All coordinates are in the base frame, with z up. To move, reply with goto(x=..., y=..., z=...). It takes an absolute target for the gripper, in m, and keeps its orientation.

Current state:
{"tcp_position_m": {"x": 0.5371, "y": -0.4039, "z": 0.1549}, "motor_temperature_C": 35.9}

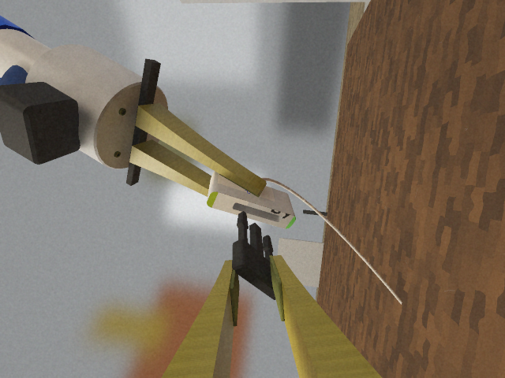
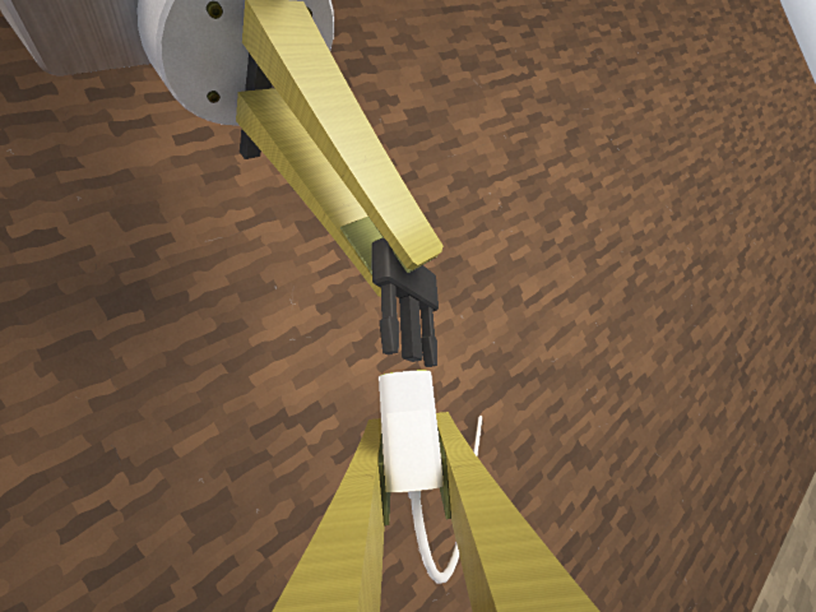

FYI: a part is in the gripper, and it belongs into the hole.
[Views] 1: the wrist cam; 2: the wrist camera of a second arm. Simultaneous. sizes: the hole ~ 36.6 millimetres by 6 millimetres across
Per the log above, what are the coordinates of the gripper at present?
{"x": 0.5371, "y": -0.4039, "z": 0.1549}
